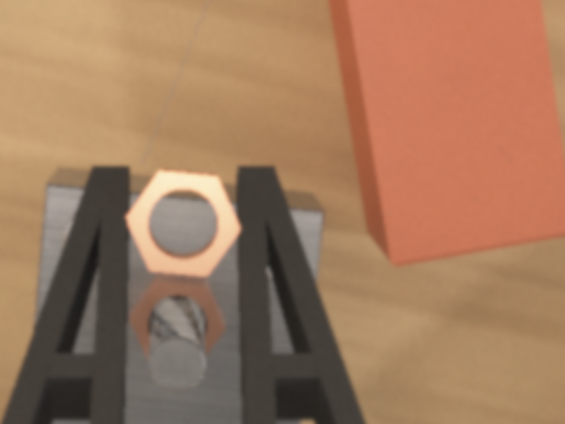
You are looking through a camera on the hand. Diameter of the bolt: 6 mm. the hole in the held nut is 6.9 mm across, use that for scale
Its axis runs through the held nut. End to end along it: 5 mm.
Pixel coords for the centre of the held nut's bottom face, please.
(183, 219)

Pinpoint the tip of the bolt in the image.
(176, 364)

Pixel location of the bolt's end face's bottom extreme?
(176, 392)

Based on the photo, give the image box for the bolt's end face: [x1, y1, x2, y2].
[148, 336, 204, 392]

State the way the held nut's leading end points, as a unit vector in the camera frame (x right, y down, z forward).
[0.00, -0.06, 1.00]

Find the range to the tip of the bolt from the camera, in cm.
14.6 cm

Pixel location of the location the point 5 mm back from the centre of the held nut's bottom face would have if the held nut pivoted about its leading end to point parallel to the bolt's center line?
(183, 227)

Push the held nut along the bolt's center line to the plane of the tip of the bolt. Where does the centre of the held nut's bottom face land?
(183, 216)

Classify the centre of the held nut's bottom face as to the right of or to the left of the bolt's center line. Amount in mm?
1 mm right

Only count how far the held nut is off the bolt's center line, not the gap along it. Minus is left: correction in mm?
-1 mm

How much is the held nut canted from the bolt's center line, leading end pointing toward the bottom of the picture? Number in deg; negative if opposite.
+4

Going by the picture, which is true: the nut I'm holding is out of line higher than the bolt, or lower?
higher
